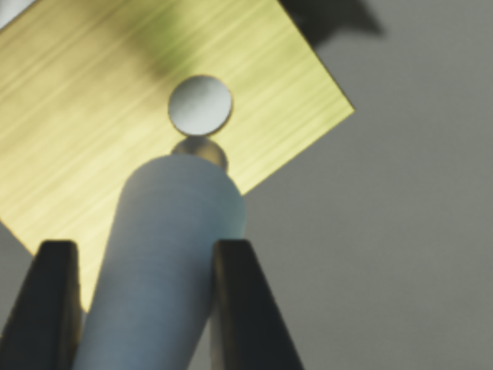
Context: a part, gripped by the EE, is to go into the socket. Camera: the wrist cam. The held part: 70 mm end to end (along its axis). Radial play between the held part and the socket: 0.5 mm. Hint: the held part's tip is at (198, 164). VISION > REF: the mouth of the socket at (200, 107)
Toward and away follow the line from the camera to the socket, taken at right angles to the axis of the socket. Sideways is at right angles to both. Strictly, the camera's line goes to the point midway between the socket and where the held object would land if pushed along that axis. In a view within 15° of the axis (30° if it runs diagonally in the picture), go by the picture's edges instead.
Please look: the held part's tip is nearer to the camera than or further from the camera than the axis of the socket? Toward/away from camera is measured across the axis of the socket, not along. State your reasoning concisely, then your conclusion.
Tip at (198, 164), socket at (200, 107)
Gap along the axis ≈ 16.2 mm
Pushed straight in, it lands at (179, 128)
Its miss has a component of 8.4 px further from the camera
Scale that way ≈ 5.98 px/mm
Offset = 8.4 / 5.98 = 1.4 mm
So: further
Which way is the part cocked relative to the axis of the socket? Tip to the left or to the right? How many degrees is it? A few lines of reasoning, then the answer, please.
Tip at (198, 164)
50 mm back along its center line: (142, 328)
If it were straight, that would be at (280, 328)
The difference has a component of 120.4 px to the left
At about 9.19 px/mm, that's 120.4 / 9.19 = 13.1 mm
Its tail end leans asin(13.1 / 50) = 15° that way, so its tip points to the right
So: right, 15°
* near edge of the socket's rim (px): (186, 79)
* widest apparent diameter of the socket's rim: 65 px
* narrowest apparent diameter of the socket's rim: 60 px
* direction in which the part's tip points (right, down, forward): [0.16, -0.46, 0.87]
